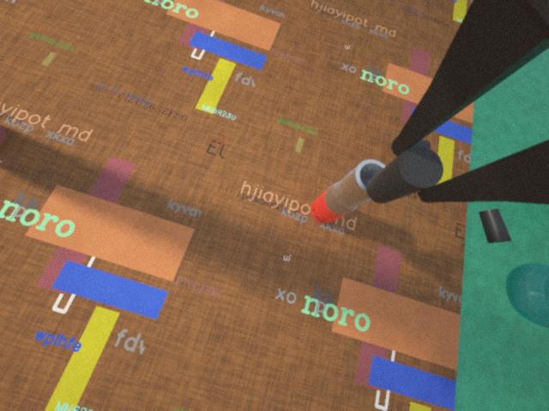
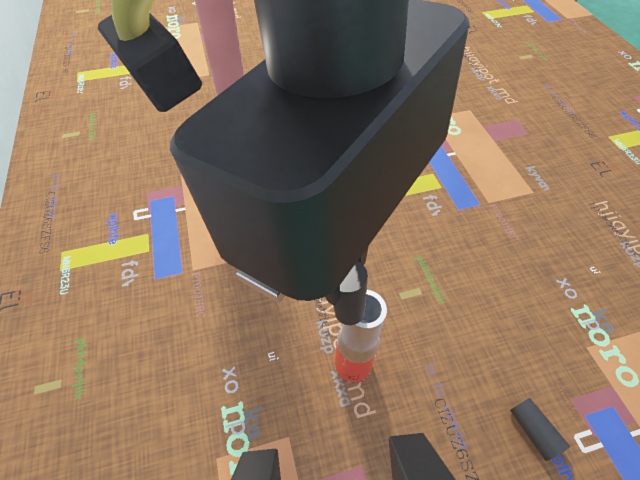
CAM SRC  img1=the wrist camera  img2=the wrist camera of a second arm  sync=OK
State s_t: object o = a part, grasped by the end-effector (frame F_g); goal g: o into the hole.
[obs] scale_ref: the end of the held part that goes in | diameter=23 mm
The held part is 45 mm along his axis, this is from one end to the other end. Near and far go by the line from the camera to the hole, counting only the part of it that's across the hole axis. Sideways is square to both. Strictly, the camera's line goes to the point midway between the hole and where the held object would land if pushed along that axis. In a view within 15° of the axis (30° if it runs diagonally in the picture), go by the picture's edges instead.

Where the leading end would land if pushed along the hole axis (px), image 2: (349, 316)
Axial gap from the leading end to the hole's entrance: 8.5 mm
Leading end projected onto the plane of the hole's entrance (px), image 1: (374, 193)
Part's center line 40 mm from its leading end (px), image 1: (414, 170)
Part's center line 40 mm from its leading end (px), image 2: (348, 279)
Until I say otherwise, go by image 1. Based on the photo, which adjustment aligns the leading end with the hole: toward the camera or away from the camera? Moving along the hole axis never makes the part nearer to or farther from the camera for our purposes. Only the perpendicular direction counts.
Away
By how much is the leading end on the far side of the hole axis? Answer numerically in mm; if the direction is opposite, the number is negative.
-8.2
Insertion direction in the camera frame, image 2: [0.00, 0.56, 0.83]
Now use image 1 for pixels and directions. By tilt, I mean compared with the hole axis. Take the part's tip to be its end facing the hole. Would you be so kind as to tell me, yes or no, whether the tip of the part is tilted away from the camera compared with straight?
Yes
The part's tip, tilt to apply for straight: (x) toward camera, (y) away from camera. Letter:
x
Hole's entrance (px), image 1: (373, 176)
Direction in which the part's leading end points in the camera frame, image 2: [0.09, 0.61, 0.79]
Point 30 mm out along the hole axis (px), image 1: (398, 159)
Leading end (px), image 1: (380, 189)
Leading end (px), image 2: (349, 311)
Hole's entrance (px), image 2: (365, 308)
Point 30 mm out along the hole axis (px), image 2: (370, 288)
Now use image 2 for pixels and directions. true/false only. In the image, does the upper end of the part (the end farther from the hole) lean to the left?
true
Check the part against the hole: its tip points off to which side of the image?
Right
